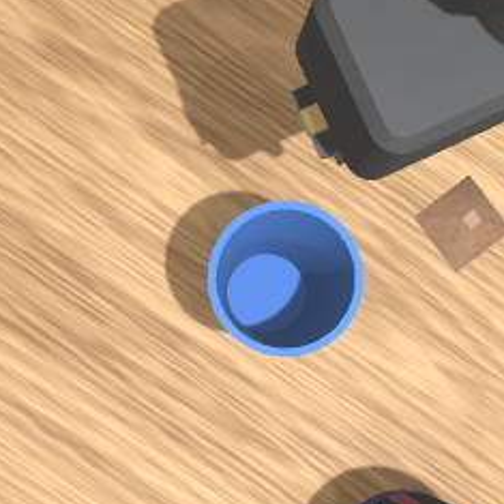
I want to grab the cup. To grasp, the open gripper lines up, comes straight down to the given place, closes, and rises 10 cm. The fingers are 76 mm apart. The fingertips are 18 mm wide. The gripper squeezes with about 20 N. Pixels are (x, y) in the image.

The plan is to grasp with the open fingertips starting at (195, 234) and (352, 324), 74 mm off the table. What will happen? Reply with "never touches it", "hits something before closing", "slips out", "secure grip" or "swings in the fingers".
secure grip
